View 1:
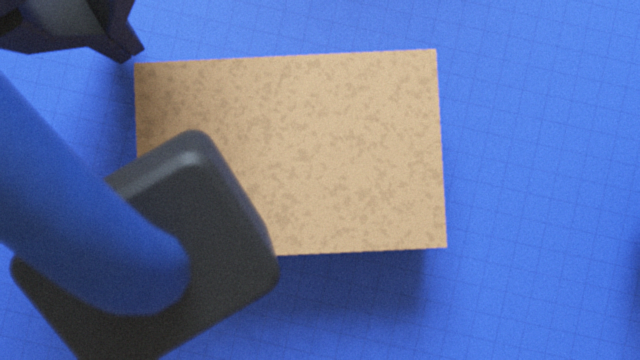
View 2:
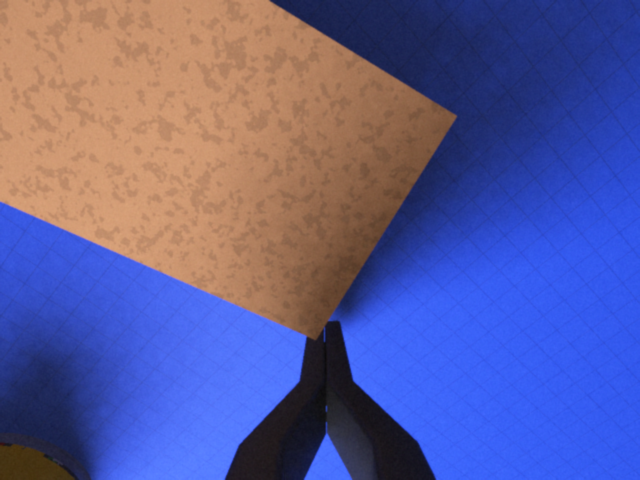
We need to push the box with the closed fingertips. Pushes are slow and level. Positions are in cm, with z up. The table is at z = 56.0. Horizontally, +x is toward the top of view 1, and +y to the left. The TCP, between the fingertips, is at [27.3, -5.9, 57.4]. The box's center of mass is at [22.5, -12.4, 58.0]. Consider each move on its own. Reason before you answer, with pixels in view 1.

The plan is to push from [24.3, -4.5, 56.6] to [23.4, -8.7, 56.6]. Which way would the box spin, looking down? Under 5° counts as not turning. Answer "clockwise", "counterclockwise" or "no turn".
Center of mass: [292, 159]
Path: [88, 115] to [197, 139]
The line of the push goes through the center of mass.
That leaves almost no lever to turn it.
Answer: no turn

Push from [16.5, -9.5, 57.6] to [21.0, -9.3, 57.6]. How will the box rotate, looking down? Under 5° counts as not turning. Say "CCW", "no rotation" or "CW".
Center of mass: [292, 159]
Path: [211, 324] to [207, 201]
Looking along the push, its line passes 3.2 cm left of the center of mass.
Pushing on the left turns it clockwise.
Answer: CW

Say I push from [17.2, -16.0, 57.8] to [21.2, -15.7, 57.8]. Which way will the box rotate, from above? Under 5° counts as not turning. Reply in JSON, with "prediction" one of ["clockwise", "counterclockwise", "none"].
Center of mass: [292, 159]
Path: [392, 306] to [382, 196]
Looking along the push, its line passes 3.1 cm right of the center of mass.
Pushing on the right turns it counterclockwise.
Answer: {"prediction": "counterclockwise"}

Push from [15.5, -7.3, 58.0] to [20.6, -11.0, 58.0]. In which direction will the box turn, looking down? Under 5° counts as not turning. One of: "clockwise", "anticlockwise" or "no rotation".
Center of mass: [292, 159]
Path: [147, 355] to [253, 211]
The line of the push goes through the center of mass.
The fingertip meets that side 39° from head-on, so it slides along it, and the force ends up left of the center of mass.
That turns it clockwise.
Answer: clockwise
